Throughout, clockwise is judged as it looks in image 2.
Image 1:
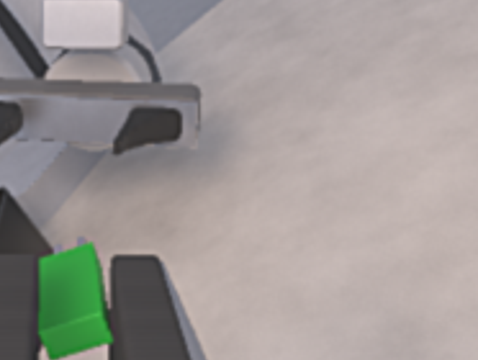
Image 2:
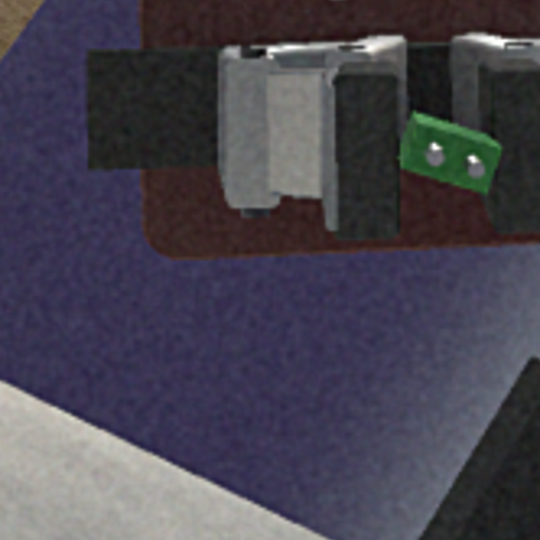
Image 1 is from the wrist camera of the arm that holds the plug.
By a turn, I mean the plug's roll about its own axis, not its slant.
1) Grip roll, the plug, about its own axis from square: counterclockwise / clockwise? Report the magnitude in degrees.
clockwise, 19°

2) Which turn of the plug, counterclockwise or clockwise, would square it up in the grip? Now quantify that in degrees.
counterclockwise, 19°

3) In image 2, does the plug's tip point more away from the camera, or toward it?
toward
